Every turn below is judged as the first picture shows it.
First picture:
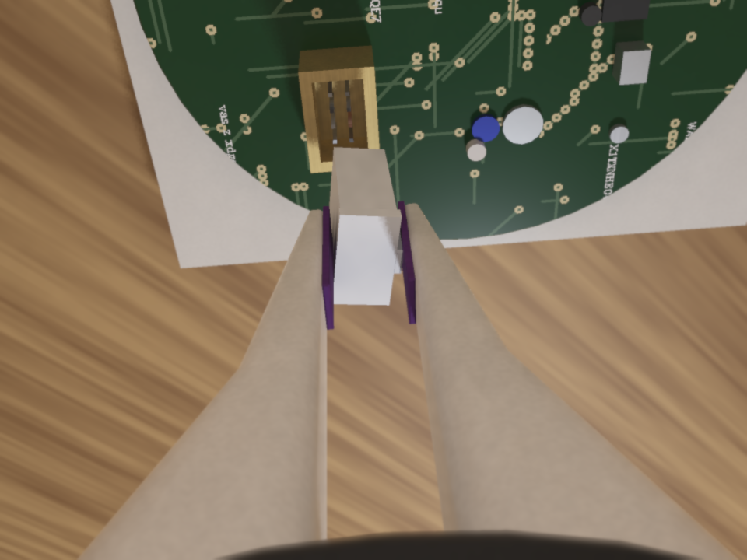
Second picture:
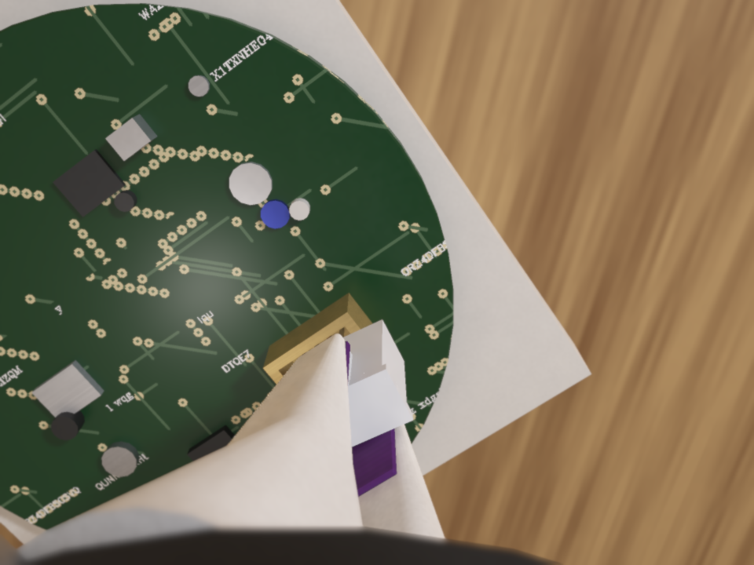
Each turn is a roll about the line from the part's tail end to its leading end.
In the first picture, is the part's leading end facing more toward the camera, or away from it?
away
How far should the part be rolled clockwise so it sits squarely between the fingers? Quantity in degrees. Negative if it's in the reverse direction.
-8
